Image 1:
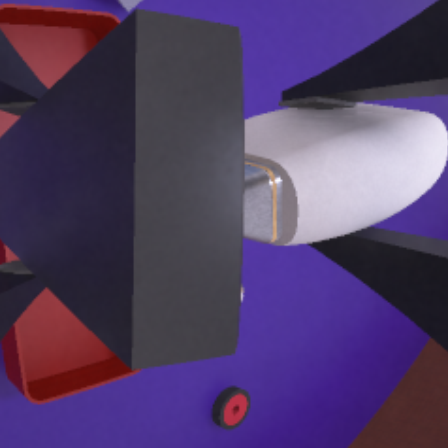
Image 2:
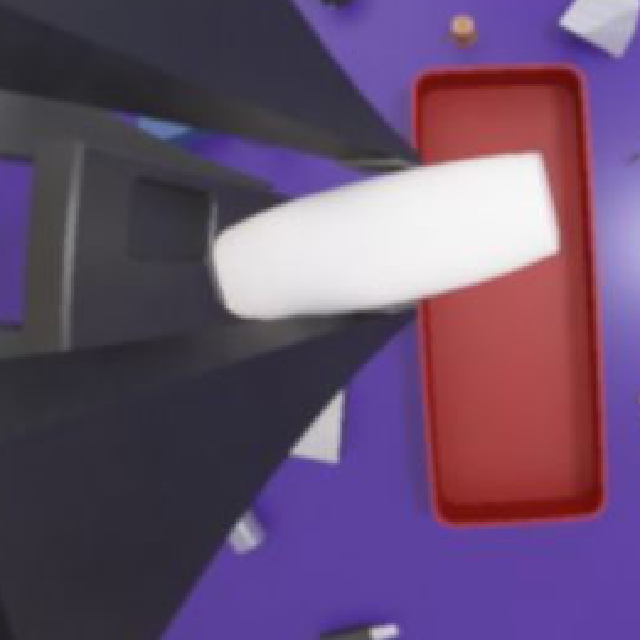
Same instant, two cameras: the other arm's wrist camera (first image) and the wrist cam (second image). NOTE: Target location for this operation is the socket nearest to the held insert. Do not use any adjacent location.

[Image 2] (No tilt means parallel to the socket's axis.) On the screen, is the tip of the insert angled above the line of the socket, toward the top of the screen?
No

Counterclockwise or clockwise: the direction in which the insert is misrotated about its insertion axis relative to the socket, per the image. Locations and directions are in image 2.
counterclockwise

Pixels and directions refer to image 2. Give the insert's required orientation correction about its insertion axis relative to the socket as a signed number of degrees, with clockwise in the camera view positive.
13°

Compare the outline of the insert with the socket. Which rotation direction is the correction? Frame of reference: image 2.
Clockwise

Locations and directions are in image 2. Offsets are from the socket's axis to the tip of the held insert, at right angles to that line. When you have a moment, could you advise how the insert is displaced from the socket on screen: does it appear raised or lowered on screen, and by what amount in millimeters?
Lowered, 9.9 mm

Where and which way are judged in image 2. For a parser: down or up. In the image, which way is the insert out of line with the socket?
down

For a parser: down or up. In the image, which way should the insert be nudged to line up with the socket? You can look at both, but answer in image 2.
up

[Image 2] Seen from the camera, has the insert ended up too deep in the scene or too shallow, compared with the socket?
Too deep

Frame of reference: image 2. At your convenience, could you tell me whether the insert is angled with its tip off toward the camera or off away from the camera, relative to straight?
Toward

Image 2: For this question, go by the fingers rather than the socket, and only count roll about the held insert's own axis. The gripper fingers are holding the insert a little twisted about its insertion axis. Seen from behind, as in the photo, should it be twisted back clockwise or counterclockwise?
Clockwise

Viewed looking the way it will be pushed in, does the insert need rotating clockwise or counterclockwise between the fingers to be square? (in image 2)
clockwise
